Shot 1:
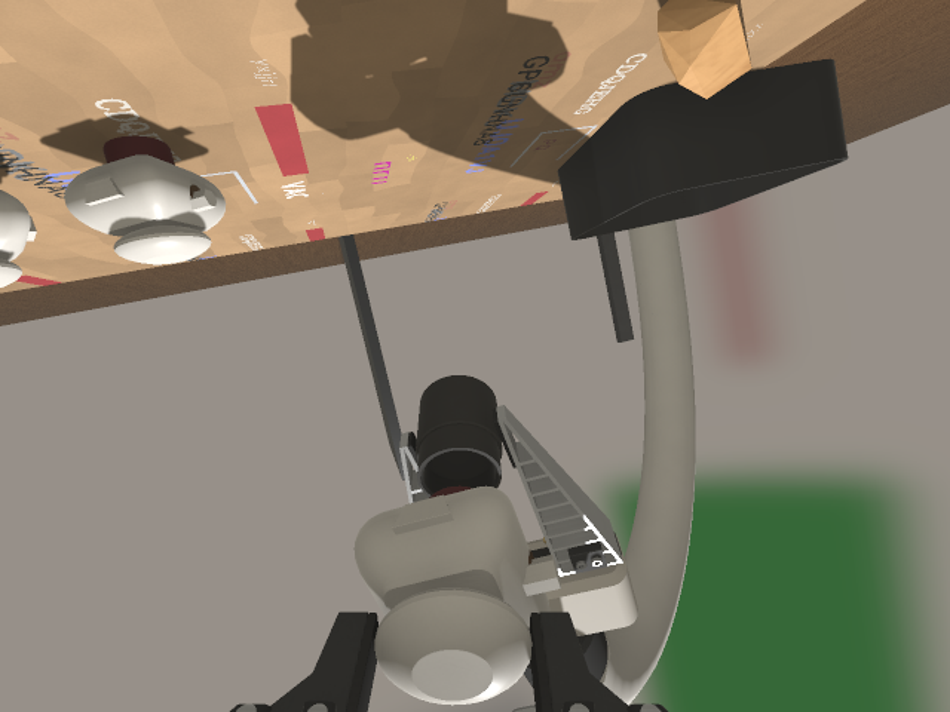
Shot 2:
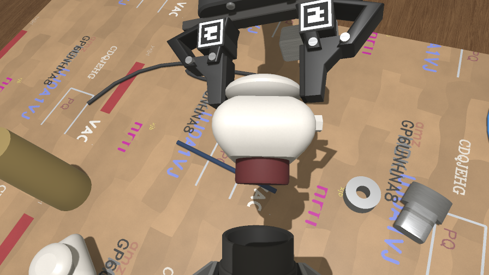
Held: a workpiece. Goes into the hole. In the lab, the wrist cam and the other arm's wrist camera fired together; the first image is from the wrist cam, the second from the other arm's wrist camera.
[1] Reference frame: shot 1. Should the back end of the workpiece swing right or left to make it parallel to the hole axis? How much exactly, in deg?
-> 2 degrees right
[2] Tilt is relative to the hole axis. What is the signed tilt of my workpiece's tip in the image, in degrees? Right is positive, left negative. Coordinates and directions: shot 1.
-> 2°
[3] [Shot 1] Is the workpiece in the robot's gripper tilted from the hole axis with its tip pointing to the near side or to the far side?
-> far side
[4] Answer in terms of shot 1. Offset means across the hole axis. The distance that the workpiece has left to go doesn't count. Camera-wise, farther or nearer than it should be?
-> Nearer
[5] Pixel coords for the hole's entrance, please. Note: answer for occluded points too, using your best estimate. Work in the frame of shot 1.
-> (459, 478)
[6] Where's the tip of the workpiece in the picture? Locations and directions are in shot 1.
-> (459, 515)
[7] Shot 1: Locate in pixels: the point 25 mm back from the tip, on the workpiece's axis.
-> (456, 574)
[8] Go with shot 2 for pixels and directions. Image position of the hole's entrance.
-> (257, 235)
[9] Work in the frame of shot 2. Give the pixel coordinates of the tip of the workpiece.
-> (261, 184)
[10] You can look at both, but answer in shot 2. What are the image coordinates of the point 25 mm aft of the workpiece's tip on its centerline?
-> (262, 135)
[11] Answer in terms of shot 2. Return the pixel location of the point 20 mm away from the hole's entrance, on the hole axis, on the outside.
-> (257, 193)
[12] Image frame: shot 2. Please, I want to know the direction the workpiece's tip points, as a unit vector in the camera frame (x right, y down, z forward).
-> [-0.03, 0.98, -0.18]
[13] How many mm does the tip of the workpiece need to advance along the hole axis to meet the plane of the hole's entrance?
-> 23.6 mm
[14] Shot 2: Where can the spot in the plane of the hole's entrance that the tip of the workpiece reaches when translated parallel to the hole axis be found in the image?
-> (261, 230)
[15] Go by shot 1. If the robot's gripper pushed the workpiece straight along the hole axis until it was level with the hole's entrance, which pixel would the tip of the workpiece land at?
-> (458, 465)
